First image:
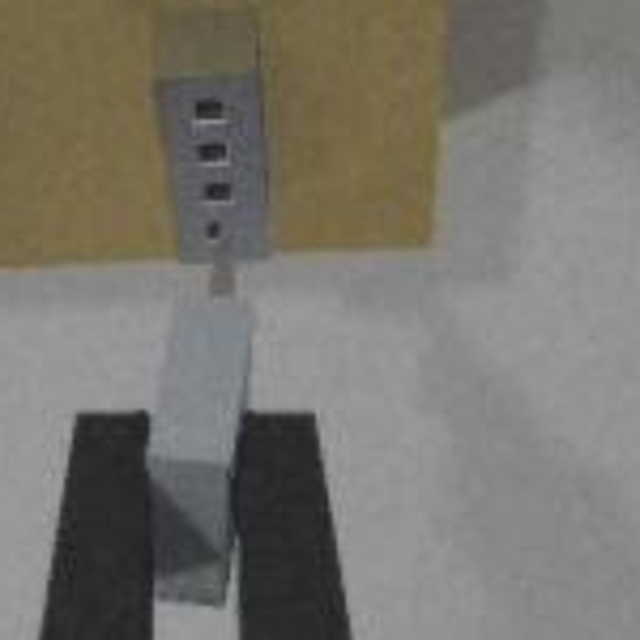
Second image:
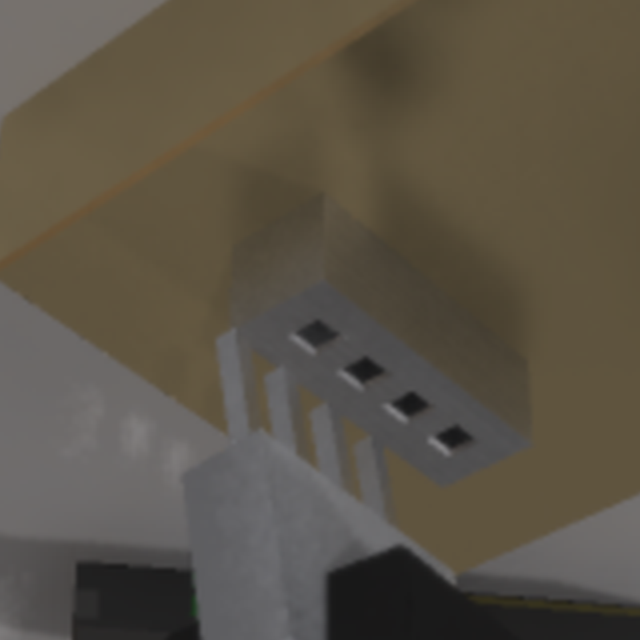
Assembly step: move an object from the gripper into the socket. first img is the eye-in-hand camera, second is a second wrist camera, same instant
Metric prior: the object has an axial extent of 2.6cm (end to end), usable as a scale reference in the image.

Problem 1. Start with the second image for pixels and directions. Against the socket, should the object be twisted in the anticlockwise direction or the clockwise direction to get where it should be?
anticlockwise
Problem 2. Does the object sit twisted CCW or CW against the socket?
It sits twisted 5° CW.
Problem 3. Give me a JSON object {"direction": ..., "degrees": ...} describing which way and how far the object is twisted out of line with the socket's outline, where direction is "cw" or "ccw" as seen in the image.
{"direction": "cw", "degrees": 5}
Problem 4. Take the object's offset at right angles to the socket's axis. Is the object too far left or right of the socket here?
left
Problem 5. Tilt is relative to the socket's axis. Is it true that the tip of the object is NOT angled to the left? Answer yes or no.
no
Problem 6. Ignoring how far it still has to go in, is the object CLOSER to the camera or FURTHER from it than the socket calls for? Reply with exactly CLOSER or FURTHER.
CLOSER
